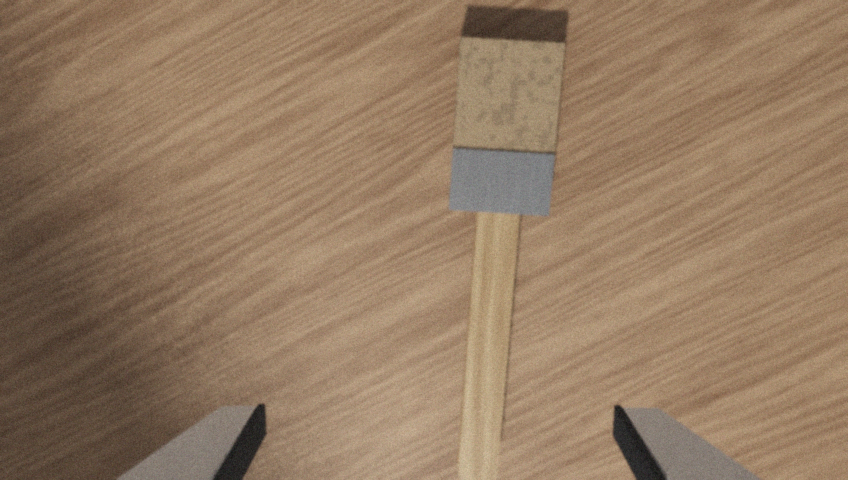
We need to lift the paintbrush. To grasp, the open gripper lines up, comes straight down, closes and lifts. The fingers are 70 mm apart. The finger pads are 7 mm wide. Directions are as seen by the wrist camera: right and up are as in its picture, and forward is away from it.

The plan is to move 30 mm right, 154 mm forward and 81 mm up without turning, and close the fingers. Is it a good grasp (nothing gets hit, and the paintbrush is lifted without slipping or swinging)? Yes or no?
Yes

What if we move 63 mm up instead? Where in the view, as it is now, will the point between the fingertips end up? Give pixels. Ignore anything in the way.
(438, 106)

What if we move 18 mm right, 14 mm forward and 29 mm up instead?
(520, 270)

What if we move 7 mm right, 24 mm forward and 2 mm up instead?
(466, 383)

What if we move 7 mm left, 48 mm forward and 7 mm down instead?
(409, 400)

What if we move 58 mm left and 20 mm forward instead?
(187, 396)
